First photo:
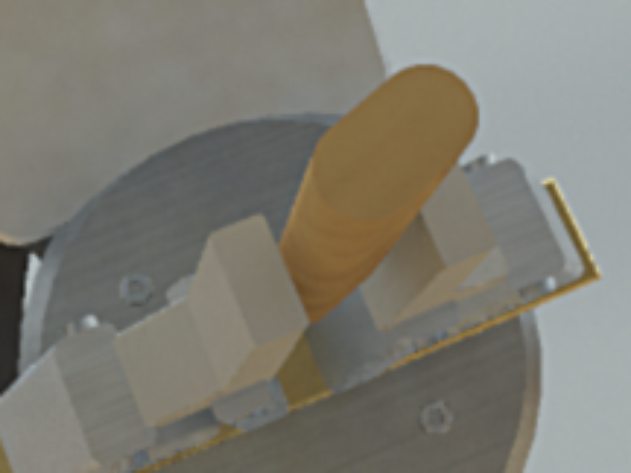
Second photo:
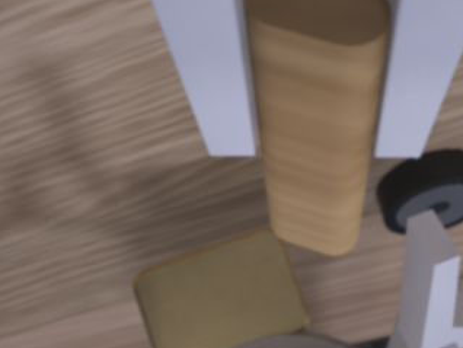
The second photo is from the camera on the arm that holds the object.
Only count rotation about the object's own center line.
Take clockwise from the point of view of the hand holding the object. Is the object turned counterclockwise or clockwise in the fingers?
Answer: Clockwise
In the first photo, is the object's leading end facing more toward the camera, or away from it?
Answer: Toward
